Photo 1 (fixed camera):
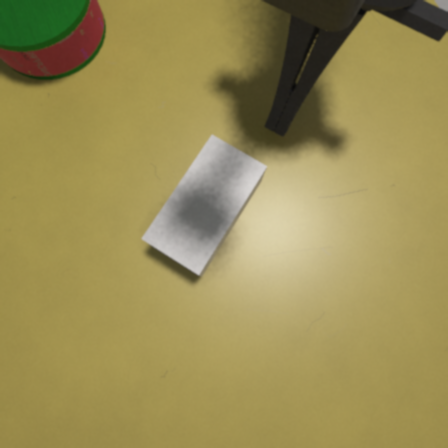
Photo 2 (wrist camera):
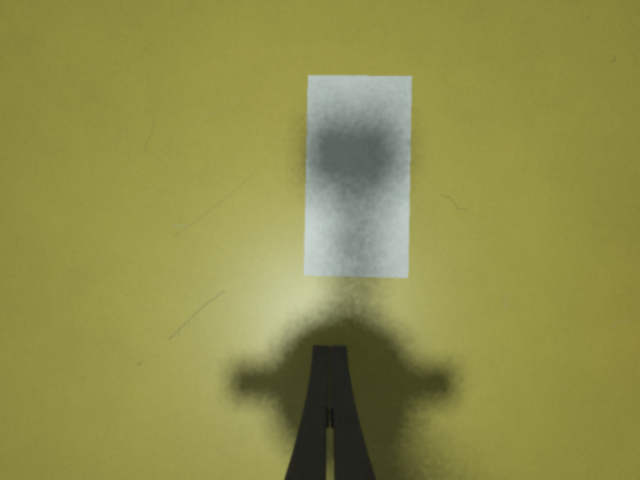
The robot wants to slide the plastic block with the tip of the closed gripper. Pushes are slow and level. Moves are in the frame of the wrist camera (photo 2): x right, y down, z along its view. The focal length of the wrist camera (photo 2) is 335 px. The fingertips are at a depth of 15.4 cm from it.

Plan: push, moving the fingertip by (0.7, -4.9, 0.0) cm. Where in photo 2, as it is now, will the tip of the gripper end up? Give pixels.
(344, 247)

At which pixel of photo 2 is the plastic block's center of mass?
(354, 182)

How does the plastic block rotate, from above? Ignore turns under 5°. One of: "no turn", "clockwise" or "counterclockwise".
no turn
